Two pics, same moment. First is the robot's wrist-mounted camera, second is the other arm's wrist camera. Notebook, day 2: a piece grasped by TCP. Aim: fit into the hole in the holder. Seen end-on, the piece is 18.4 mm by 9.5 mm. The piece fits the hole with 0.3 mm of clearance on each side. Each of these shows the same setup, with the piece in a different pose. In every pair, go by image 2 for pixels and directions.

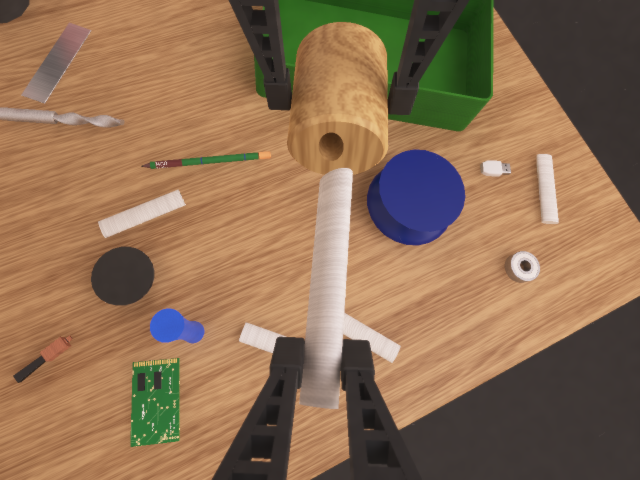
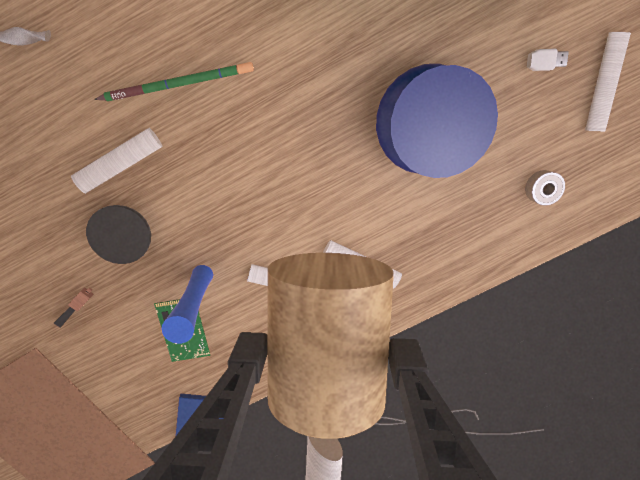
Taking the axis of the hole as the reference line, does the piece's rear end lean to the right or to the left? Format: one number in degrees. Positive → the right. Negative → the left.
-1
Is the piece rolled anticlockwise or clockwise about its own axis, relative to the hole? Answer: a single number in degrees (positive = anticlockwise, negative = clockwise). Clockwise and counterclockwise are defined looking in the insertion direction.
-31
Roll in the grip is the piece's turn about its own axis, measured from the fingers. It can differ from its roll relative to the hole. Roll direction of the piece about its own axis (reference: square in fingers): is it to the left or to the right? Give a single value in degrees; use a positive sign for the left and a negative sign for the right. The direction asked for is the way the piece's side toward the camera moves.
-31
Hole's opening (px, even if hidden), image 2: (318, 406)
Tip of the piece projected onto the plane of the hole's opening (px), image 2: (325, 406)
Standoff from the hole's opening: 14 mm

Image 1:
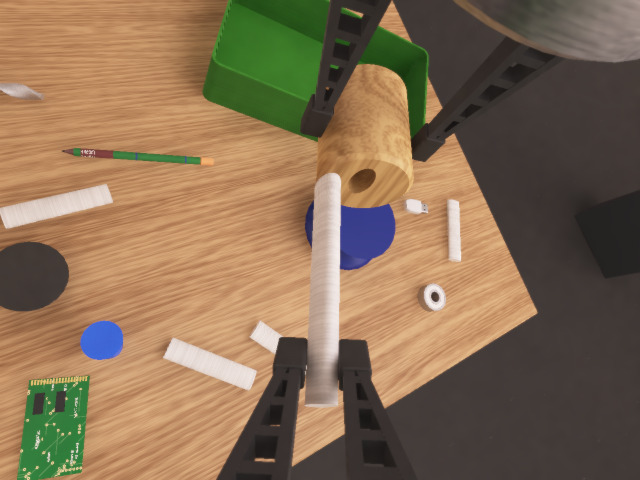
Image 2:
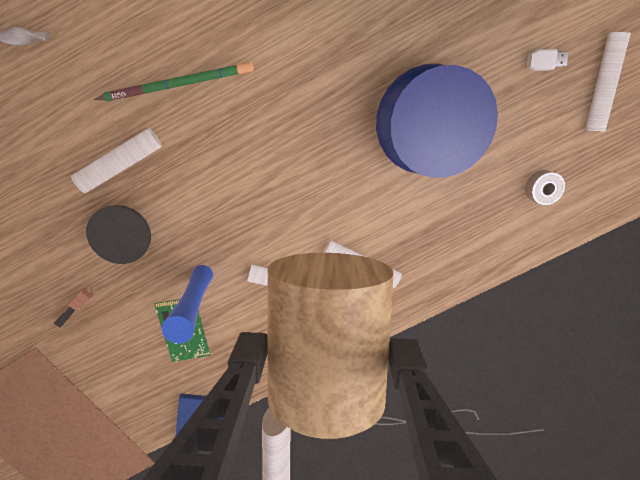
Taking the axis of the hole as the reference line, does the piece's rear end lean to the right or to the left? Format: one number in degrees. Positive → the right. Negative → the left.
0
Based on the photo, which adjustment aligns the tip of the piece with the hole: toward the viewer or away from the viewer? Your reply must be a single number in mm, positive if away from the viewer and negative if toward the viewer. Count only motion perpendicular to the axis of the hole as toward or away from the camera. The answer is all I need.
-1
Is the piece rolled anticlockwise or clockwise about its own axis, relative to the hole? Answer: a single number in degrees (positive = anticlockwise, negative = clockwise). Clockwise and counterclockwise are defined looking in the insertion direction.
3
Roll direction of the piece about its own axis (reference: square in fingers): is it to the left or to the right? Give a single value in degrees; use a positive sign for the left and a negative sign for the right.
-15
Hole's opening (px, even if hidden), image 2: (318, 406)
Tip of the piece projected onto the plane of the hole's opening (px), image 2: (276, 404)
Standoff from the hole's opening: 5 mm

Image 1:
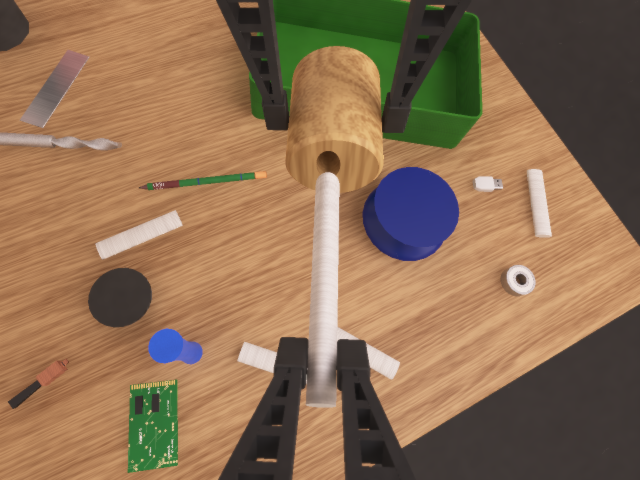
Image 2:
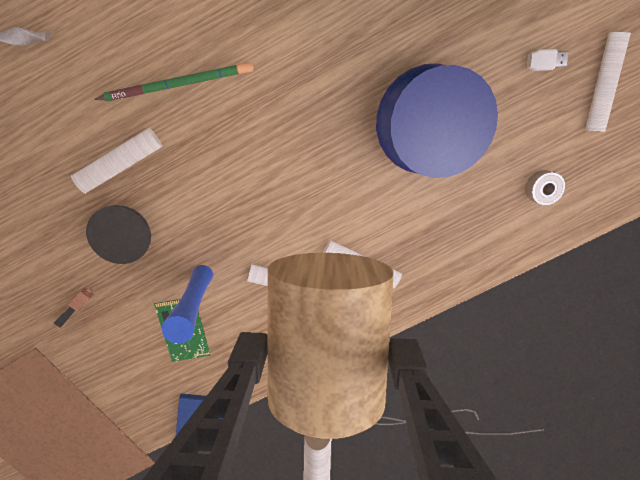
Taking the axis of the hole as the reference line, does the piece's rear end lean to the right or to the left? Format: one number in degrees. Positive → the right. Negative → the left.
0
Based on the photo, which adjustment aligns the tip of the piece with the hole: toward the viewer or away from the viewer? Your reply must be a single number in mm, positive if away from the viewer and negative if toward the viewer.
0
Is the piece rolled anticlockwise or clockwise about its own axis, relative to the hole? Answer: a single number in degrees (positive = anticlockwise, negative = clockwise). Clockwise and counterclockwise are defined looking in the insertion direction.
0
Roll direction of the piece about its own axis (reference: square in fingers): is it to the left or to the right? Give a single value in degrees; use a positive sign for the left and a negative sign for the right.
0
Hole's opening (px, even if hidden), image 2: (318, 406)
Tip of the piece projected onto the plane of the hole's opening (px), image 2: (318, 406)
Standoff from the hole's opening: 10 mm

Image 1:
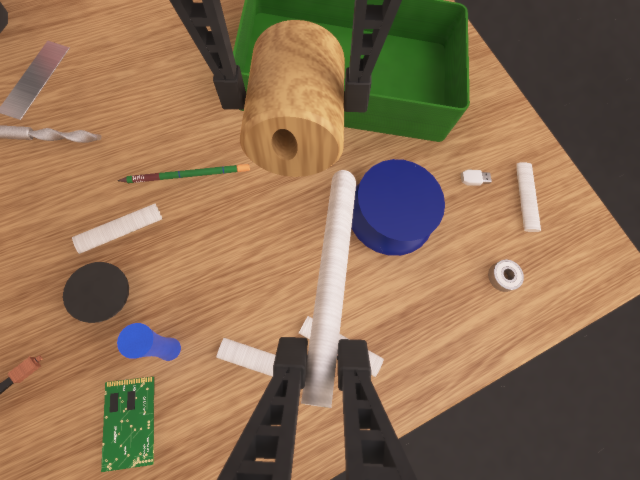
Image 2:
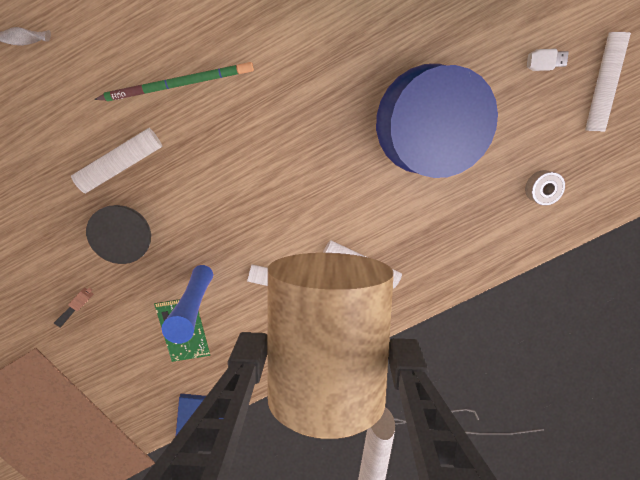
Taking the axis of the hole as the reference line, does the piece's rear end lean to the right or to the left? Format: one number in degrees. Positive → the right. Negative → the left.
-6
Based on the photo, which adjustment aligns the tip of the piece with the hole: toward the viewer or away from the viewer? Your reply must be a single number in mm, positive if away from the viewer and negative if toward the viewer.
-10
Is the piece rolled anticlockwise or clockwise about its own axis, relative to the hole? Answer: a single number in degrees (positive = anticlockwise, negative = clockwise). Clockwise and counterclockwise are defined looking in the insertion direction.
3
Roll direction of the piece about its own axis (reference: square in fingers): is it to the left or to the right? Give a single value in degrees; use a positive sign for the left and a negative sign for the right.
4
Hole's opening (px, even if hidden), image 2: (318, 406)
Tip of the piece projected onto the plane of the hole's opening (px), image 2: (383, 394)
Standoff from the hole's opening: 11 mm

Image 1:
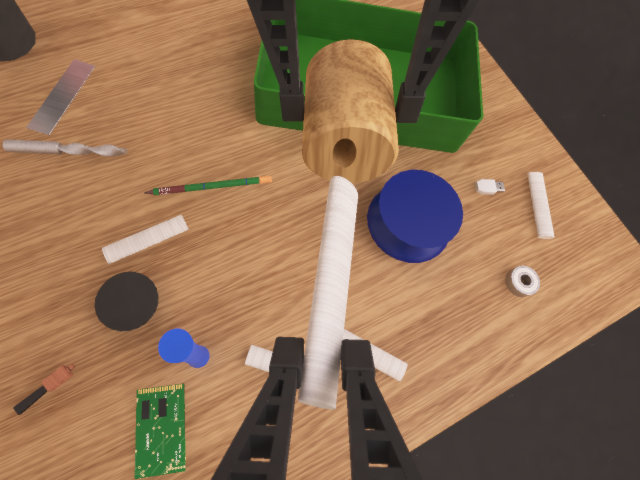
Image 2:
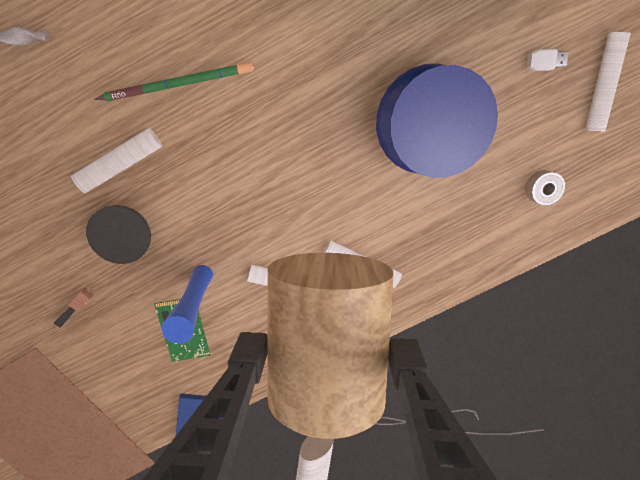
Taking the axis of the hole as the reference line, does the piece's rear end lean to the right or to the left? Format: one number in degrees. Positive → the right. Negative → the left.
-6
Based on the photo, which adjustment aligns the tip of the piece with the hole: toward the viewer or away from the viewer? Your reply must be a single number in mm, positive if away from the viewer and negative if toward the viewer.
-2
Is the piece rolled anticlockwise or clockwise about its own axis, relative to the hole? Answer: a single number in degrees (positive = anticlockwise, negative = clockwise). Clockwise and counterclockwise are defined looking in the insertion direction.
26
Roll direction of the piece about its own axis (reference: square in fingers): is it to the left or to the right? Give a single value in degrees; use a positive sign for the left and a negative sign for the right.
26
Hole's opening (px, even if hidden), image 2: (318, 406)
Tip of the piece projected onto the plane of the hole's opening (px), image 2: (318, 402)
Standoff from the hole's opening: 17 mm

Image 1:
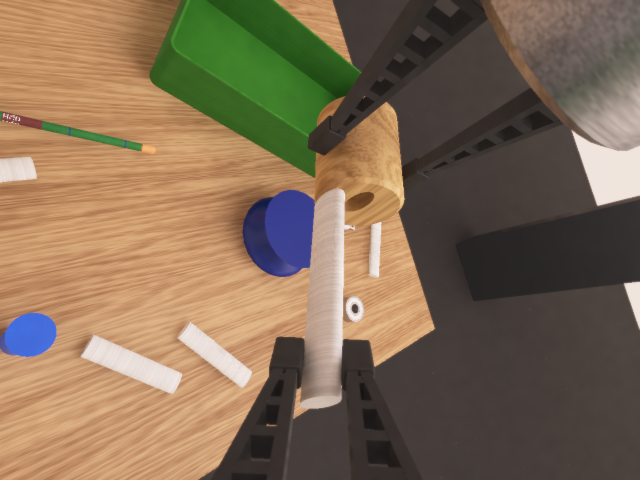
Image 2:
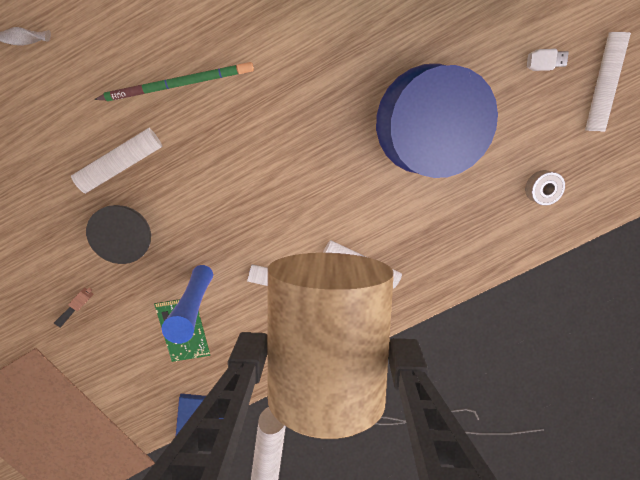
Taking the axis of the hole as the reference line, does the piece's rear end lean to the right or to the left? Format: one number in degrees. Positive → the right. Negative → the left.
-7
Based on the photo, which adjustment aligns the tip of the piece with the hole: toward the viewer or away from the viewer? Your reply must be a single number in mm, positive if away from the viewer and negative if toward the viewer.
-1
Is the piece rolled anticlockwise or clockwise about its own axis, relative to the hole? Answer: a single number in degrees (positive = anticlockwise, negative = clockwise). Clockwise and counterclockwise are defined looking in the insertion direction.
2
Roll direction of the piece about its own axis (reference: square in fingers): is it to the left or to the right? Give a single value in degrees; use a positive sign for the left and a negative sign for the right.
-32
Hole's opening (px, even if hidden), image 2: (318, 406)
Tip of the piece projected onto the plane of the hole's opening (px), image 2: (272, 404)
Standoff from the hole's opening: 6 mm
